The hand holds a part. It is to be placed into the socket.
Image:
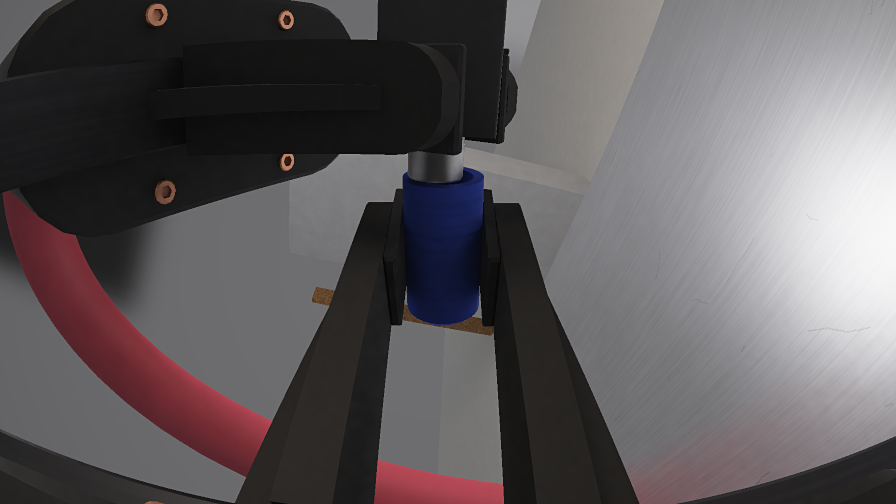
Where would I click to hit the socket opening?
(443, 175)
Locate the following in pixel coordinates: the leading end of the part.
(435, 176)
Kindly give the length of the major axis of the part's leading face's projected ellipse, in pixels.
52 px
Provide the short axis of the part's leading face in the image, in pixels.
11 px
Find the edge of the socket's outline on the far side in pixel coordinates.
(443, 167)
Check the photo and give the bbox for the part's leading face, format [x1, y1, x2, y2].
[408, 171, 461, 182]
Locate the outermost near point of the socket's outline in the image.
(443, 184)
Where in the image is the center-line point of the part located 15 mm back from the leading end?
(439, 75)
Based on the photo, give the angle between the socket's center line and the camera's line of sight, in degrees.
73.8 degrees
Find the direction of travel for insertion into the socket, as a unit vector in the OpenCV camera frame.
[-0.01, 0.90, 0.44]
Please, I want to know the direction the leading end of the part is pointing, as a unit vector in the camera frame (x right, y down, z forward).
[-0.04, 0.93, 0.37]
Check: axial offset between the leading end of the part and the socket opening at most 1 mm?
Yes
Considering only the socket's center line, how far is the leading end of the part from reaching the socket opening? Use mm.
0.5 mm
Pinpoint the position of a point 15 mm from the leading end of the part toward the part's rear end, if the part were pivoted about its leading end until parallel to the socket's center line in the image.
(435, 75)
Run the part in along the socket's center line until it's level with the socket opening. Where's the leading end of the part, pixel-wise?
(435, 179)
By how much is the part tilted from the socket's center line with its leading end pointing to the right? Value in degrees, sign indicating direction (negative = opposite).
-2.3
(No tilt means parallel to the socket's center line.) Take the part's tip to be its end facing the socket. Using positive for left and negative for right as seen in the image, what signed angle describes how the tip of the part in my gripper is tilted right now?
2.3°
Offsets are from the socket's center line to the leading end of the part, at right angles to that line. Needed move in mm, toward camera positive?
-2.2 mm
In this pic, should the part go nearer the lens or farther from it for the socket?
Farther
